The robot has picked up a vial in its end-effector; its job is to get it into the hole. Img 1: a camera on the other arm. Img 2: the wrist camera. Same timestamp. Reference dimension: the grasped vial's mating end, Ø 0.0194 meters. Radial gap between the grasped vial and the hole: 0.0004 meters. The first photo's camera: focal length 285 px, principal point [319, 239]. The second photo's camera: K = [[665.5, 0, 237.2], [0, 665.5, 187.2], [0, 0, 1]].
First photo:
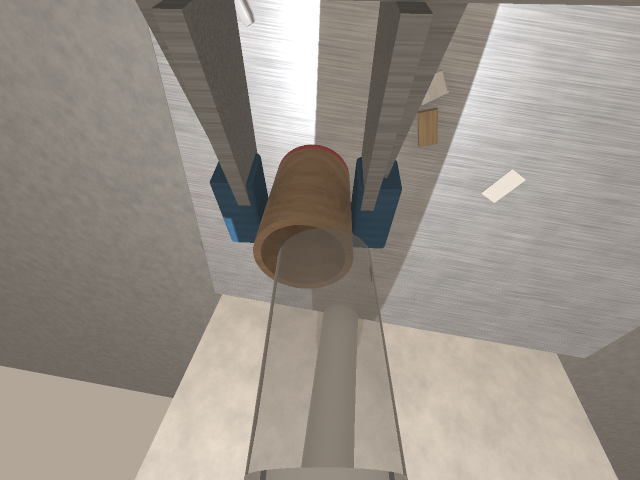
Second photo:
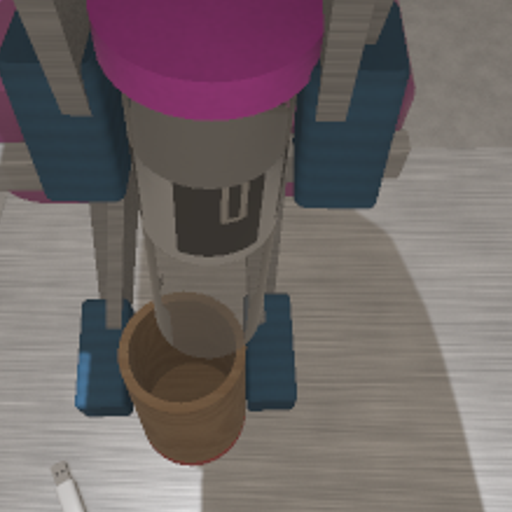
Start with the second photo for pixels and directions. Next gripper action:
Swing the vial's back end 2.3° left and 2.4° away from the camera, pivoting on its tip. Shift the vial 5.8 mm left and 4.6 mm toward the camera. Then slide it straight in.
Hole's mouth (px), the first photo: [303, 257]
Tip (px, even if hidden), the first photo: [324, 258]
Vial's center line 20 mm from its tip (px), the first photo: [324, 352]
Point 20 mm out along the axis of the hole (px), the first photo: [292, 335]
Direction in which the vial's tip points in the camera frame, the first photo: [0.01, -0.70, 0.71]
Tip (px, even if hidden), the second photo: [208, 309]
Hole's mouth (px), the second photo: [182, 348]
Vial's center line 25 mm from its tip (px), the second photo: [208, 241]
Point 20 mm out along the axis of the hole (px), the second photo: [172, 299]
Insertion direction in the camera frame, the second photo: [0.01, 0.60, 0.80]
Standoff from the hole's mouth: 5.1 mm
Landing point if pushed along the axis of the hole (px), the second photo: [209, 321]
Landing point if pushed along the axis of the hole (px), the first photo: [325, 242]
